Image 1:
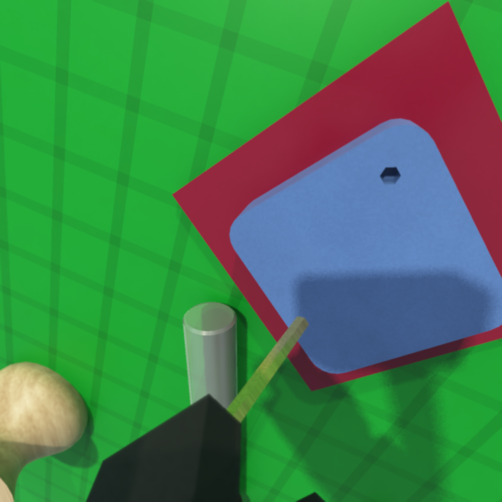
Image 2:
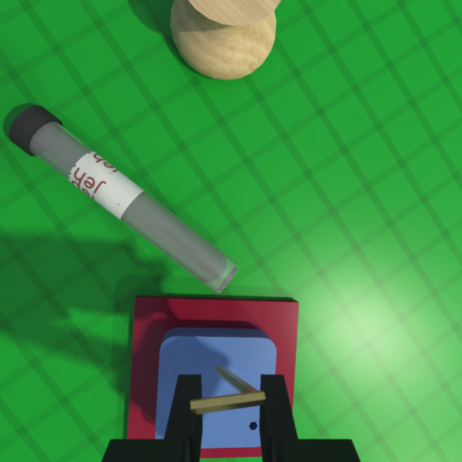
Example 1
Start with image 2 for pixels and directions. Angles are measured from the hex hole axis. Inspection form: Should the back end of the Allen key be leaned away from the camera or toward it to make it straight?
The back end should be leaned 13° away from the camera.
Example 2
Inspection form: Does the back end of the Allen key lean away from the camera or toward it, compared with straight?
The back end leans 13° toward the camera.
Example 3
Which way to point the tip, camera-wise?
Toward the camera.
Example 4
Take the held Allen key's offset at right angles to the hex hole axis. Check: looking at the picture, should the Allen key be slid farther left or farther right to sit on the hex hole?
Farther right
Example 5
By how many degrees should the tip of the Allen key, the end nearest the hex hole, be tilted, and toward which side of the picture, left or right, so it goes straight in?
11° to the right
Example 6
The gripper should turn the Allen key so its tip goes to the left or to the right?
So the tip goes to the right.
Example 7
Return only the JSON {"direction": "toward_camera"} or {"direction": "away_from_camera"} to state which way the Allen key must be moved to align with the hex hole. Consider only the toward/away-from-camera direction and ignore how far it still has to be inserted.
{"direction": "away_from_camera"}
